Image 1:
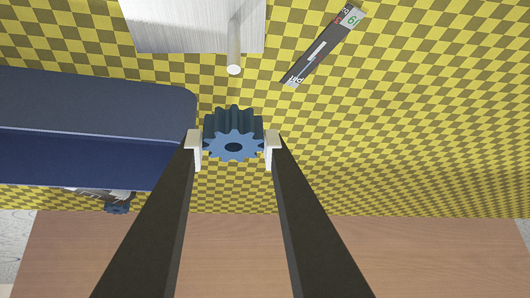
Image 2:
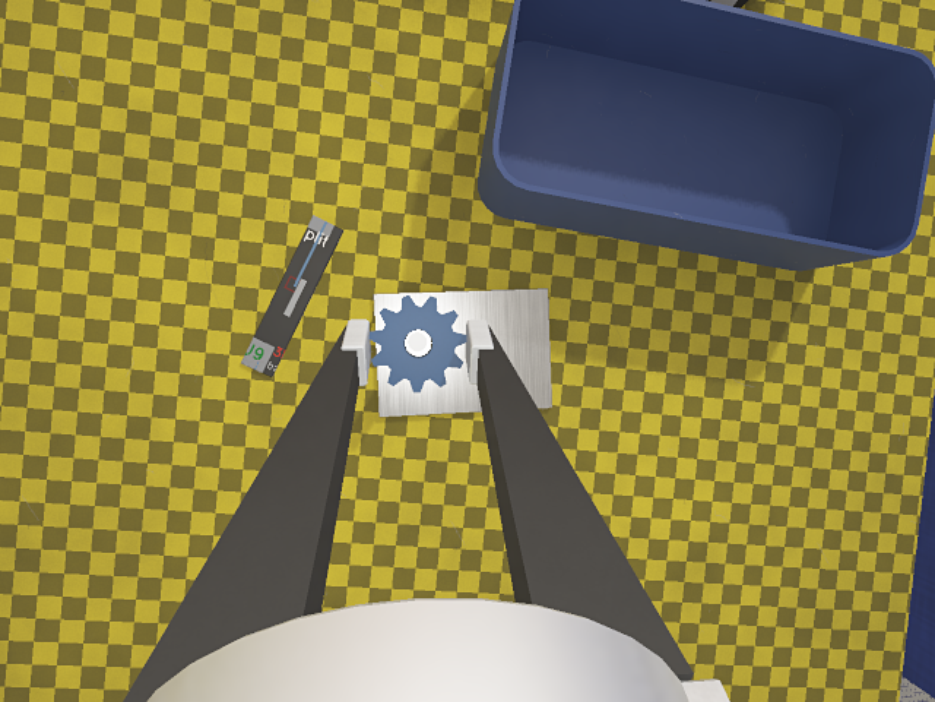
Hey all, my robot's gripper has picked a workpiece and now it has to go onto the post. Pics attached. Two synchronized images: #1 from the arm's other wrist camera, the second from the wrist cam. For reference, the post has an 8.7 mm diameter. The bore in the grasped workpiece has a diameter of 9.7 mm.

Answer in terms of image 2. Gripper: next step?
It's lined up and straight, so push it straight on.

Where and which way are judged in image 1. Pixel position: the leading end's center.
(233, 123)

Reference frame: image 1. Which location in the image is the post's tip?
(233, 69)

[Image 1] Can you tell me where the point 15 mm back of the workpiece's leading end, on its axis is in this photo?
(233, 146)

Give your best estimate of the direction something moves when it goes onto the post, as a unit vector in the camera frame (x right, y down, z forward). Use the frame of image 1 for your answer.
[-0.05, -0.85, 0.52]

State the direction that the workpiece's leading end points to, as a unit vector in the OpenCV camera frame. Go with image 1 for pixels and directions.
[-0.05, -0.85, 0.52]

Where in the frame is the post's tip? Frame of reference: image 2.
(417, 341)

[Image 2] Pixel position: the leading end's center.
(418, 343)

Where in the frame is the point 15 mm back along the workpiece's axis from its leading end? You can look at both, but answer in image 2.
(418, 343)

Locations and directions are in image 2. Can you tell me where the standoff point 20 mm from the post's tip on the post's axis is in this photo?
(417, 342)

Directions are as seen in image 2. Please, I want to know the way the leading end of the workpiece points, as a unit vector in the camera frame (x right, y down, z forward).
[-0.09, -0.03, 1.00]

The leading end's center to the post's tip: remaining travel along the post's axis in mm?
40.8 mm

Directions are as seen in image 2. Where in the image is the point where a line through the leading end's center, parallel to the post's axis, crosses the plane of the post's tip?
(417, 341)

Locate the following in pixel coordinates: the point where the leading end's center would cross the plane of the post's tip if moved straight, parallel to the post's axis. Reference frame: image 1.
(233, 69)
